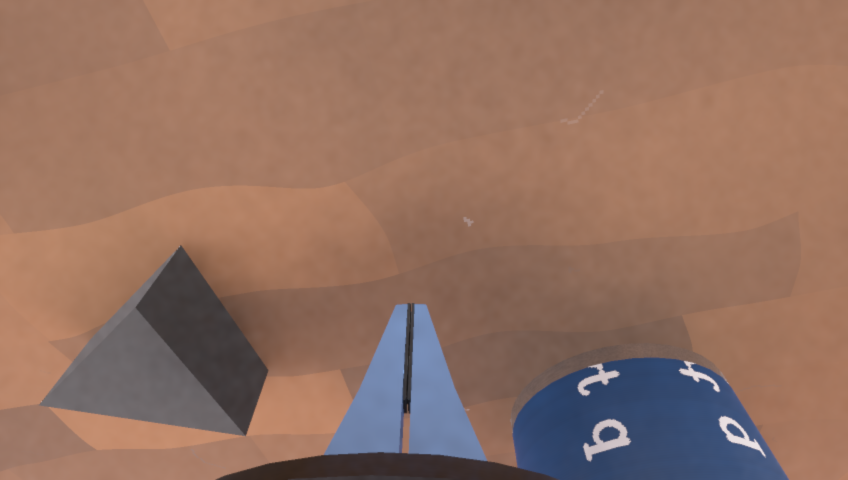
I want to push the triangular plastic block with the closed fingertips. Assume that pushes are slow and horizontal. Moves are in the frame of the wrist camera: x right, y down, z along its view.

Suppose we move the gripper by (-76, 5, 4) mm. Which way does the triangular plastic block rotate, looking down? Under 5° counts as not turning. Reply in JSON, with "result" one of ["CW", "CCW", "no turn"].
{"result": "CCW"}

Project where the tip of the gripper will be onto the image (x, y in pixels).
(84, 326)

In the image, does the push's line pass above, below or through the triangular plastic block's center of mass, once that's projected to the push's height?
Above it

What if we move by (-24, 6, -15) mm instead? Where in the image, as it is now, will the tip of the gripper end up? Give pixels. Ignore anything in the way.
(284, 355)

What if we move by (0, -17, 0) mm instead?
(411, 232)
